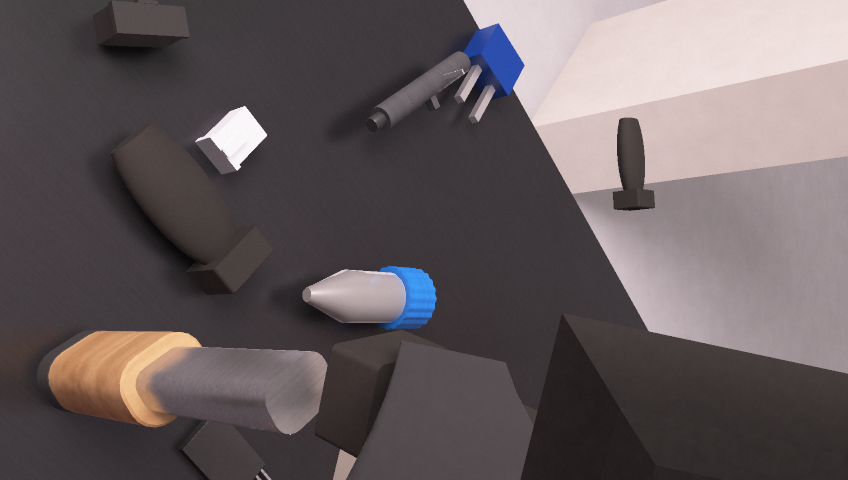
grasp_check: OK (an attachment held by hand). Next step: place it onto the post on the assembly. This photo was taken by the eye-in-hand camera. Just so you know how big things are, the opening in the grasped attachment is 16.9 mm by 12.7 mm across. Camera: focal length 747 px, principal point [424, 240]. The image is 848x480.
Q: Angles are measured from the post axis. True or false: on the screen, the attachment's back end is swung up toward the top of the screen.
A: False
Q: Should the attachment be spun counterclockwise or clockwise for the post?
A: Counterclockwise
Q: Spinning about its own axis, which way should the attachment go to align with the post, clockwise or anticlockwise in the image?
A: It should go anticlockwise.
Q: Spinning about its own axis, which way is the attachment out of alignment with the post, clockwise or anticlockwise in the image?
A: It's out clockwise.
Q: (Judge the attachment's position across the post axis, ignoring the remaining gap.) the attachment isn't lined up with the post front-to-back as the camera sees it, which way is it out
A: back, away from the camera
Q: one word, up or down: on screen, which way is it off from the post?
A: up
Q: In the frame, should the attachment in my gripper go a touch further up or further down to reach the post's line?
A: down
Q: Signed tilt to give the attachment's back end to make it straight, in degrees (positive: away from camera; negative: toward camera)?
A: -14°
